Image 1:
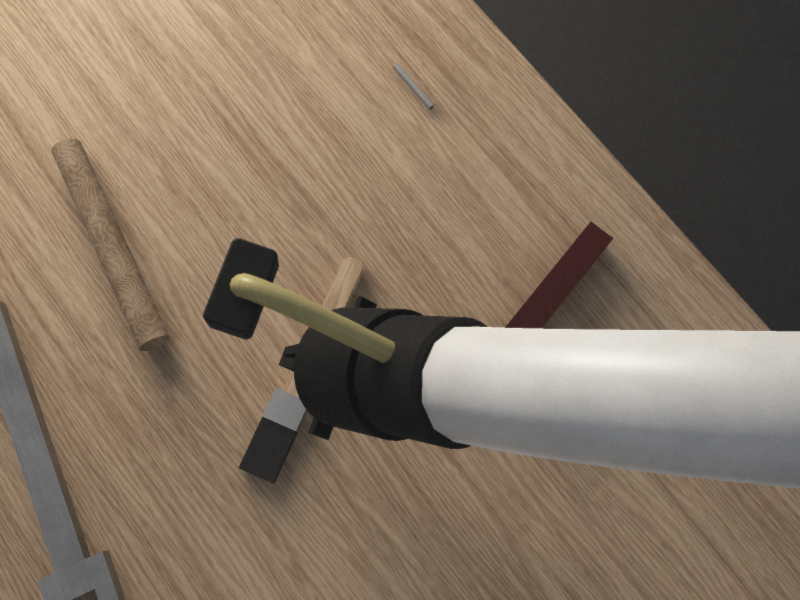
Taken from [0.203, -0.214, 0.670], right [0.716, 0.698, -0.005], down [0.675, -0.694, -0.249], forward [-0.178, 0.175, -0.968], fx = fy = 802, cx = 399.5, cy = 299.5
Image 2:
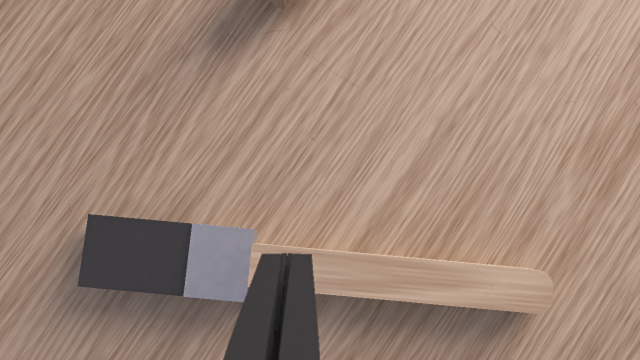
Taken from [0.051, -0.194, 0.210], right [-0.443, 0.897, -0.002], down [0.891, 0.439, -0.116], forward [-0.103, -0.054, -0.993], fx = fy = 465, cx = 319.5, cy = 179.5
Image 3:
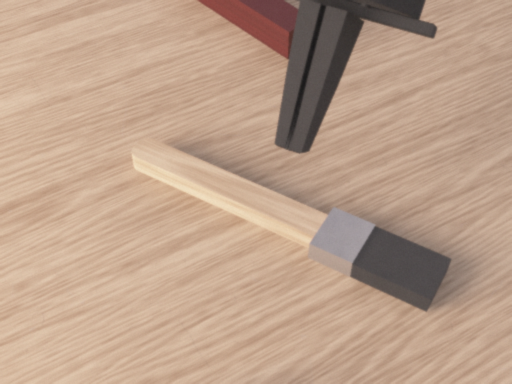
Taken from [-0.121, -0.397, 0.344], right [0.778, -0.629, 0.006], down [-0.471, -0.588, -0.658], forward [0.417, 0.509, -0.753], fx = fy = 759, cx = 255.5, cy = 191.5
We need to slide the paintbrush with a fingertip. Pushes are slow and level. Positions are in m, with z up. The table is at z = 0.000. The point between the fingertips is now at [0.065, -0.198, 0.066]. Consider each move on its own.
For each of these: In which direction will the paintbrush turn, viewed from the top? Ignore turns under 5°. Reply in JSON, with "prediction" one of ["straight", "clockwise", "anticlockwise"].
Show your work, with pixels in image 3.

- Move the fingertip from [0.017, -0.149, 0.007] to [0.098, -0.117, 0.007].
Center of mass: [296, 221]
Path: [168, 211] to [244, 121]
Looking along the push, its line passes 0.068 m left of the center of mass.
Pushing on the left turns it clockwise.
Answer: {"prediction": "clockwise"}

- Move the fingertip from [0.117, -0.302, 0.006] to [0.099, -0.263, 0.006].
Center of mass: [296, 221]
Path: [490, 295] to [411, 265]
The line of the push goes through the center of mass.
That leaves almost no lever to turn it.
Answer: {"prediction": "straight"}

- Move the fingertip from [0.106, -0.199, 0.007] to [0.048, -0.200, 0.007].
Center of mass: [296, 221]
Path: [341, 189] to [266, 238]
Looking along the push, its line passes 0.001 m right of the center of mass.
That leaves almost no lever to turn it.
Answer: {"prediction": "straight"}
